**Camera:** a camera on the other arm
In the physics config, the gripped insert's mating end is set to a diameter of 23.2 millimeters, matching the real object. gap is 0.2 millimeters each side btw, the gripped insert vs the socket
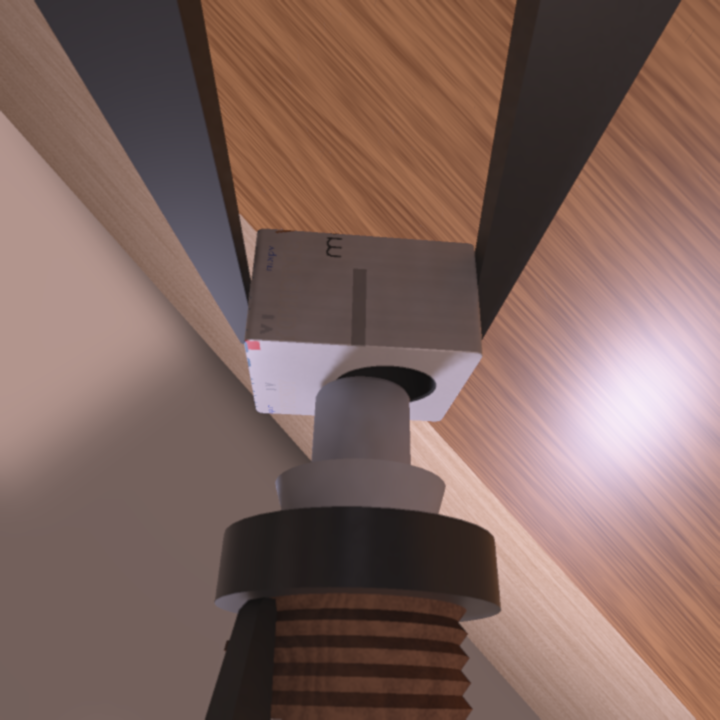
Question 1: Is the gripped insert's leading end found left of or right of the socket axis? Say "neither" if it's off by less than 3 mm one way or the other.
Left
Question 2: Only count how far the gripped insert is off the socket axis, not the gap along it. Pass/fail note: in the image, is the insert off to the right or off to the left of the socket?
Off to the left
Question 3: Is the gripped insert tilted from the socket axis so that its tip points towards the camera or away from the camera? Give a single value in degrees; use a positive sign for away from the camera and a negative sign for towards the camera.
4
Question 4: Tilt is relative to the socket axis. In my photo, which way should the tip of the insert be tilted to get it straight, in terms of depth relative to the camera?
Toward the camera
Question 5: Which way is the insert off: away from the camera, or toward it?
away
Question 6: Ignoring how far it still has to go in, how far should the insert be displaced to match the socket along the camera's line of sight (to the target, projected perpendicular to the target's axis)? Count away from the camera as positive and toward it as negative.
-4 mm
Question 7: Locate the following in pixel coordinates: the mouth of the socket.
(385, 386)
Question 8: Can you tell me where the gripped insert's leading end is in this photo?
(362, 397)
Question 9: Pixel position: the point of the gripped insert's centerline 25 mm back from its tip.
(360, 497)
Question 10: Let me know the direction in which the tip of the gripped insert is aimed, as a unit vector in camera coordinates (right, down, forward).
[0.02, -0.86, 0.50]
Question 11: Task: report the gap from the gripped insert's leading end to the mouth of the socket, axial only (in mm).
1
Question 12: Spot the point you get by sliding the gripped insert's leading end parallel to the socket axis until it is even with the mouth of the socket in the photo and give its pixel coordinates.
(362, 393)
